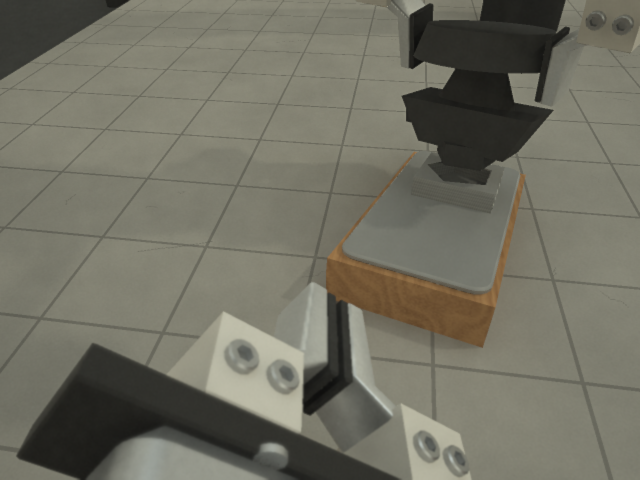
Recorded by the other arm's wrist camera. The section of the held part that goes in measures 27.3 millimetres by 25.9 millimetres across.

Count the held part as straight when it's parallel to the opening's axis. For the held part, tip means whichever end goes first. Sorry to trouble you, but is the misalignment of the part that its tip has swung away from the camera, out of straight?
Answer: No

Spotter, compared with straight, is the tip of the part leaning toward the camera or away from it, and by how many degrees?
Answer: Toward the camera, 2°

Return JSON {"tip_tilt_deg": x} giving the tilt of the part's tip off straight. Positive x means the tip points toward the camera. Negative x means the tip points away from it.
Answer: {"tip_tilt_deg": 2}

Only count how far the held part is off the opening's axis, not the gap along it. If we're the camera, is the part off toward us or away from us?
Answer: away from us

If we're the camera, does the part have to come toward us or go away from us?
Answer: toward us

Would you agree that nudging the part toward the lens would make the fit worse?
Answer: No

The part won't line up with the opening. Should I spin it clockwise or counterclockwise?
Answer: Spin it 15° counterclockwise.

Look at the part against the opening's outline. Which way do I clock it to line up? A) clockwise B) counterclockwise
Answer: B

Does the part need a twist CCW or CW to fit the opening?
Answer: It needs a 15° twist CCW.

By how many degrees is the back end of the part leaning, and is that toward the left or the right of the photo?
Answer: 2°, toward the left.

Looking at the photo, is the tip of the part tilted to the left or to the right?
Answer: To the right.

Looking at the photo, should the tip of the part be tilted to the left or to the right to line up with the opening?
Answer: To the left.
